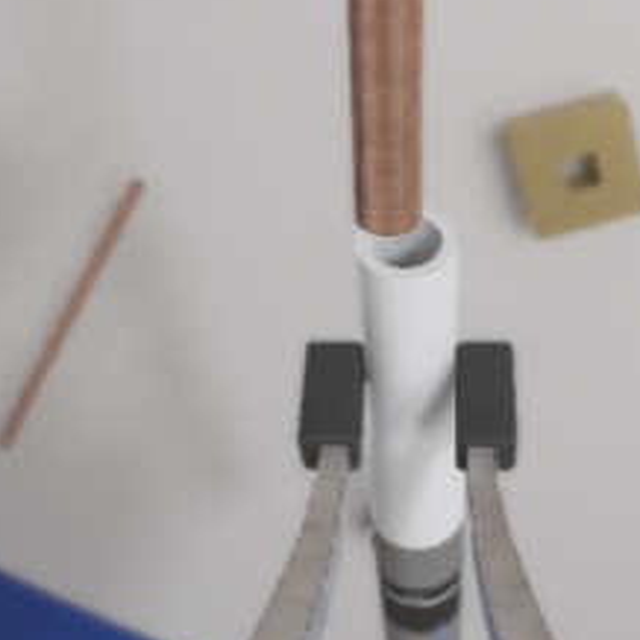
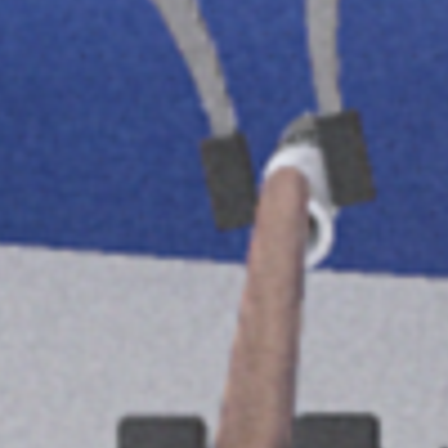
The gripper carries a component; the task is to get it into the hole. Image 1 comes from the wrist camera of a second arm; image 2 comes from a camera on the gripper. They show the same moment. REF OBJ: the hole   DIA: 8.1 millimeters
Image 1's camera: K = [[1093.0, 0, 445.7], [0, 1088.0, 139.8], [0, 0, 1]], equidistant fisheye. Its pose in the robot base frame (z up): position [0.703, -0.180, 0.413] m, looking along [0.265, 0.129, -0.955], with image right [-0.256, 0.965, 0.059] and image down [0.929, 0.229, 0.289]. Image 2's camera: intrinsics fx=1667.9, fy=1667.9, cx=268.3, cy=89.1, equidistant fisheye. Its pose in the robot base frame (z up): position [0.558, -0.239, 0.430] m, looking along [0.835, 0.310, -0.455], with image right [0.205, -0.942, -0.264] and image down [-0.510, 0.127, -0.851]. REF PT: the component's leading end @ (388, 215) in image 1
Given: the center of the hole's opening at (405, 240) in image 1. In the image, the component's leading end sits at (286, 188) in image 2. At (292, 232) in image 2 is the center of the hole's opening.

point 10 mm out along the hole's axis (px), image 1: (402, 173)
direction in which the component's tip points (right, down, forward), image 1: [-0.02, 0.82, 0.57]
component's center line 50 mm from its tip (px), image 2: (272, 300)
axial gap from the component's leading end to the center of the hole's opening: 11.7 mm
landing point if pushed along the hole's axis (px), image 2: (289, 179)
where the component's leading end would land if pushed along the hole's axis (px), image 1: (392, 294)

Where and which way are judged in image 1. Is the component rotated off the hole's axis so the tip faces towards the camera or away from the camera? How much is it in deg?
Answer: towards, 7°

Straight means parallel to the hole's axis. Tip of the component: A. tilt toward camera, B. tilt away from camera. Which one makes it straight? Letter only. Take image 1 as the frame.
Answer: B

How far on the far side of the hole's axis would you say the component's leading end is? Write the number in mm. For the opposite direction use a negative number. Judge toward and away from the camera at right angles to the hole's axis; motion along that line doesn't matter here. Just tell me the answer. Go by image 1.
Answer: -7.5

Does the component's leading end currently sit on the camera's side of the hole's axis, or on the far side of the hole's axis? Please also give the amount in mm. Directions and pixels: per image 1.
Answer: camera's side, 7.5 mm

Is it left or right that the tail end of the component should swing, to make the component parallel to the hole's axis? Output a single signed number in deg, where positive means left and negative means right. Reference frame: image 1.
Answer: 2
